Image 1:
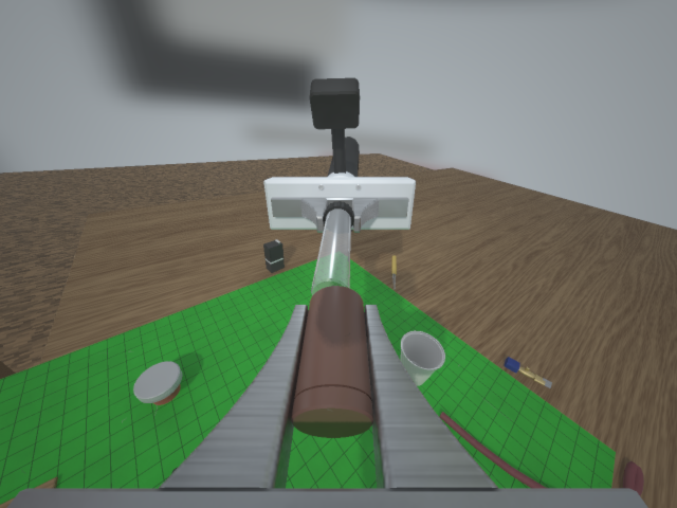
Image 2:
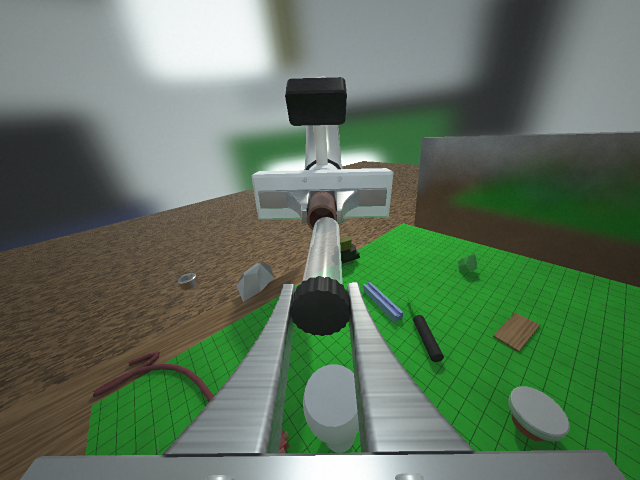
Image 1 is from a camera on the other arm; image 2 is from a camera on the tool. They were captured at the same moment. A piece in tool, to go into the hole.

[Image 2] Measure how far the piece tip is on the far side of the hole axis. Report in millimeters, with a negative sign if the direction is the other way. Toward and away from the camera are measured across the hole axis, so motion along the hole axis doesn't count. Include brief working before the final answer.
Image 2: leading end at (326, 228), hole at (321, 219)
Image 1: leading end at (330, 294), hole at (336, 304)
Let g be the gap along the axis, d the offset away from image 2's camera, and s the offset to the right in image 2
s ≈ 3.6 mm
In image 2 it looks 6.3 mm out along the axis: 0.34 g + 0.94 d - 0.03 s = 6.3
In image 1 it looks 4.8 mm out along the axis: 0.75 g - 0.66 d - 0.06 s = 4.8
Solving: g = 9.6 mm, d = 3.3 mm
So: 3.3
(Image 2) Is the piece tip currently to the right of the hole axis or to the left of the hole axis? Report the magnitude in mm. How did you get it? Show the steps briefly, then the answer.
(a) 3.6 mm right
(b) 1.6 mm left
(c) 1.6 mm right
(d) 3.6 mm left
Leading end at (326, 228), hole at (321, 219)
Gap along the axis ≈ 9.6 mm
Pushed straight in, it lands at (326, 223)
Its miss has a component of 4.7 px to the right
Scale that way ≈ 1.32 px/mm
Offset = 4.7 / 1.32 = 3.6 mm
So: a
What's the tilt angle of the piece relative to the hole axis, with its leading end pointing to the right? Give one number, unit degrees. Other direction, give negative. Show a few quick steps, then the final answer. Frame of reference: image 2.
Leading end at (326, 228)
50 mm back along its center line: (323, 266)
If it were straight, that would be at (326, 265)
The difference has a component of 3.1 px to the left
At about 1.93 px/mm, that's 3.1 / 1.93 = 1.6 mm
Its tail end leans asin(1.6 / 50) = 2° that way, so its leading end points to the right
So: 2
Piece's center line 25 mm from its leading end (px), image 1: (333, 262)
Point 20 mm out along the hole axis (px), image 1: (337, 274)
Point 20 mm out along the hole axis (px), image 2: (321, 229)
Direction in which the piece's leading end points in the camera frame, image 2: [0.03, -0.43, 0.90]
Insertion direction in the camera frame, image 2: [0.00, -0.43, 0.90]
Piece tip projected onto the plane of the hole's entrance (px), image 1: (329, 310)
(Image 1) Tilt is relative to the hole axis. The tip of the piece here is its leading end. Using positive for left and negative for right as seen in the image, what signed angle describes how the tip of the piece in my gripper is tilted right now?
2°
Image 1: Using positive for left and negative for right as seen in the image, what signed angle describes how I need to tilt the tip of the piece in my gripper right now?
-2°
